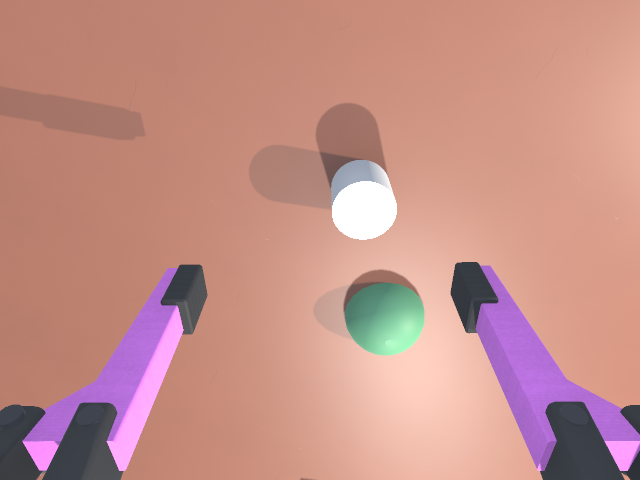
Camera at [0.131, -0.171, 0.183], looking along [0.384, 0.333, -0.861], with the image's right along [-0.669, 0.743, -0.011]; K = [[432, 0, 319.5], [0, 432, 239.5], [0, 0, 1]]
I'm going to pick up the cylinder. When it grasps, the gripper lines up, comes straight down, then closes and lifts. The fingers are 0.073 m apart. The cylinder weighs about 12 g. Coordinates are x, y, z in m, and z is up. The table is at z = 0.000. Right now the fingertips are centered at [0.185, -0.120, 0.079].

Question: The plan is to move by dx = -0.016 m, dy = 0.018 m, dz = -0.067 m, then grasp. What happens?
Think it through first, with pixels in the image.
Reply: Open fingertips: [297, 189] and [467, 187]
Their height above the table: 0.012 m
Way in: clear.
The fingers overlap it by 0.013 m from their tips.
Width at the pads: 0.026 m
Once gripped, the pads press on it head-on.
Weight: about 12 g
Center of mass: [362, 198], 0.005 m horizontally from the middle of where it's gripped
The pads can hold that.
Answer: It's held firmly, and lifts cleanly.

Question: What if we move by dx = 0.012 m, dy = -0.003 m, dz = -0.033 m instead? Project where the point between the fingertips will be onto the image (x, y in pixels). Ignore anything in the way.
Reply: [299, 242]

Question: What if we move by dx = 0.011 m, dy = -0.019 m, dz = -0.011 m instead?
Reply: [259, 246]

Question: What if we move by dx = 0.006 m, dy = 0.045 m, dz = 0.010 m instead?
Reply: [421, 387]

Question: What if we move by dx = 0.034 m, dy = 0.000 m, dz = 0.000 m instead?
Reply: [256, 343]

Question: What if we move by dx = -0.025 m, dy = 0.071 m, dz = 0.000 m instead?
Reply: [539, 353]

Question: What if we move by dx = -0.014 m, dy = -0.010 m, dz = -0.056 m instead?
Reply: [332, 158]

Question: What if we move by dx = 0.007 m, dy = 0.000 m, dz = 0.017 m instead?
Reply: [311, 331]

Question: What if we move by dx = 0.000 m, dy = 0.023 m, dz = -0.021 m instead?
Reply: [375, 280]
